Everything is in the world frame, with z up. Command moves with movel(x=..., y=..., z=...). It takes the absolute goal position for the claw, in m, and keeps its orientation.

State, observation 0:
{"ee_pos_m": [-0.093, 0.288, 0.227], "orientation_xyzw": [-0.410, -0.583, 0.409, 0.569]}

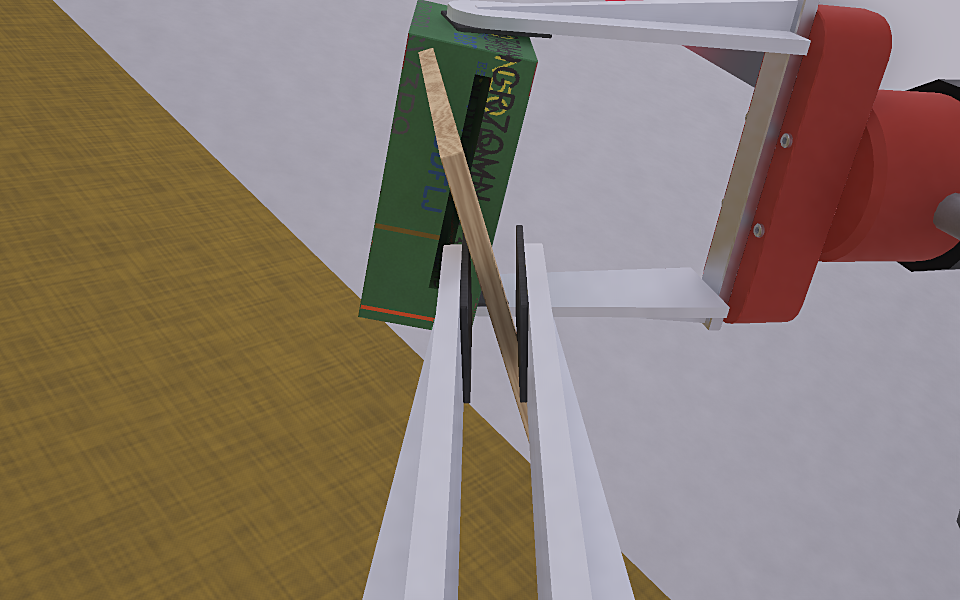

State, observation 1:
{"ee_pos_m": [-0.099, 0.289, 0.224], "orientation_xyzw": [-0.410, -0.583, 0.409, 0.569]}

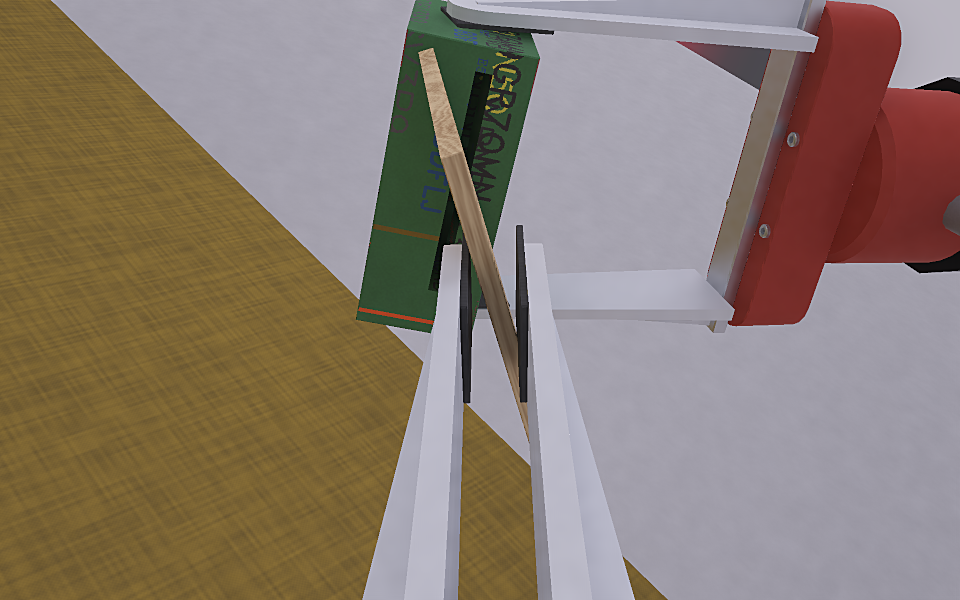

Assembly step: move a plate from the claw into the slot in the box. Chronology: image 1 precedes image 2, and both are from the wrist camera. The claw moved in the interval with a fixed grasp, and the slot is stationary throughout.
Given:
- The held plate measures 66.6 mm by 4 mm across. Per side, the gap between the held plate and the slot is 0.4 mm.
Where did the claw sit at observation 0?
[-0.093, 0.288, 0.227]
